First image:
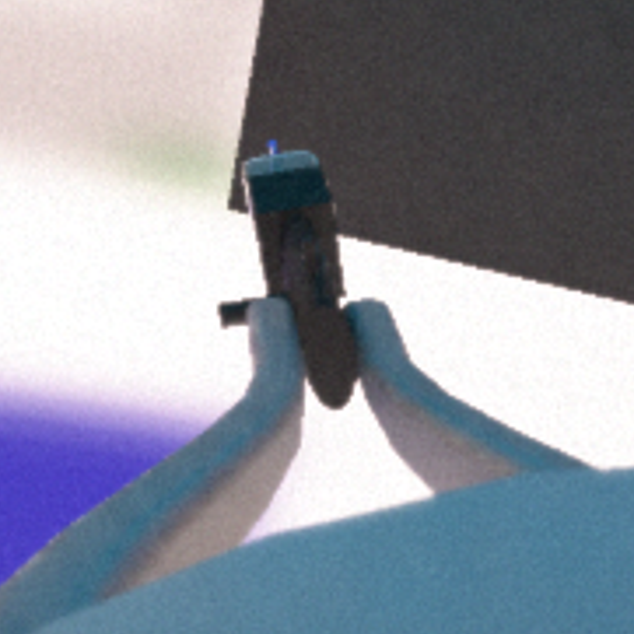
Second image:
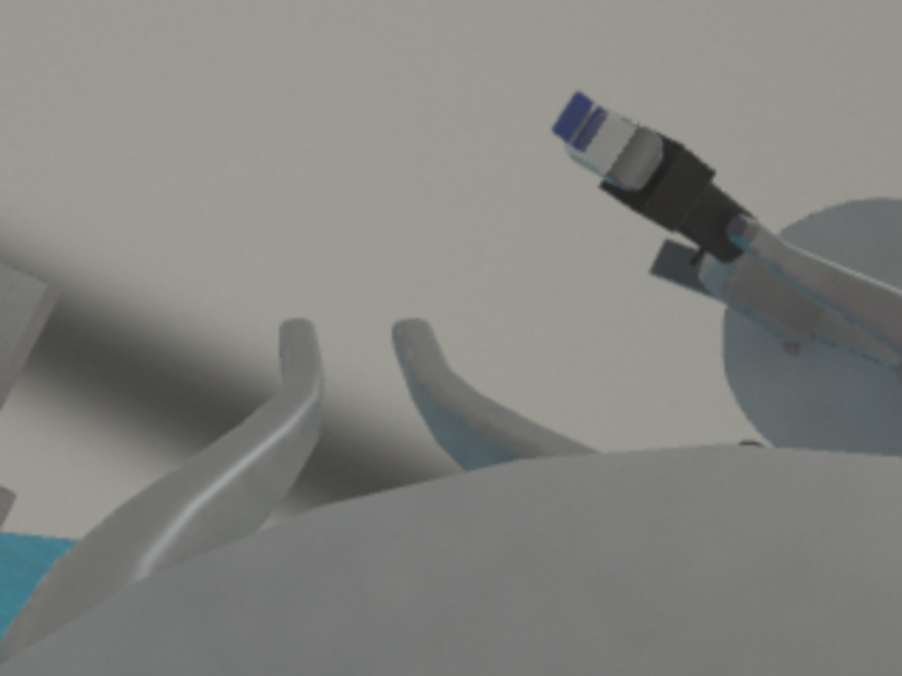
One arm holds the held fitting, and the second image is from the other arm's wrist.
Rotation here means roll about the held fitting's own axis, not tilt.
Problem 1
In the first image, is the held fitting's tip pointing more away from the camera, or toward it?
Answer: away
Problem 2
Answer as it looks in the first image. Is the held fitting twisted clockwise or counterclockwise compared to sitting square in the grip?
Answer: counterclockwise
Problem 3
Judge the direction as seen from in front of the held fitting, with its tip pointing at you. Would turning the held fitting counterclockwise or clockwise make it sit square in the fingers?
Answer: counterclockwise
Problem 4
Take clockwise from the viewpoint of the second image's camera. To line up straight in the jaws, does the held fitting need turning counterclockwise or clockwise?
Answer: counterclockwise
